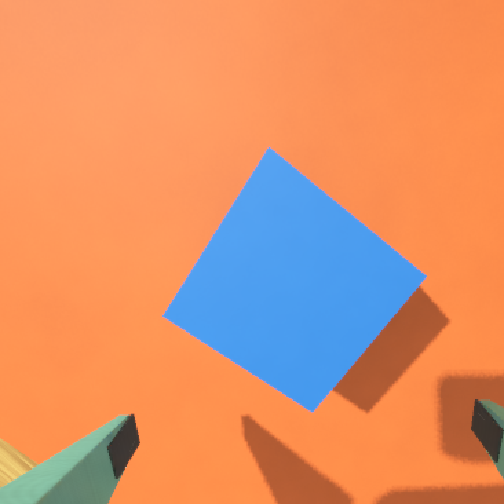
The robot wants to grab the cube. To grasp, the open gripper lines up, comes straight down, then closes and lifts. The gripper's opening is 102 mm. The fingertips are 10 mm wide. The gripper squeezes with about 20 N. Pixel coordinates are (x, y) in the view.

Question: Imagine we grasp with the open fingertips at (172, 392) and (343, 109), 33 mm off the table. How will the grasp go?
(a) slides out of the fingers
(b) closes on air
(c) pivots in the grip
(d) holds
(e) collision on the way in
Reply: d
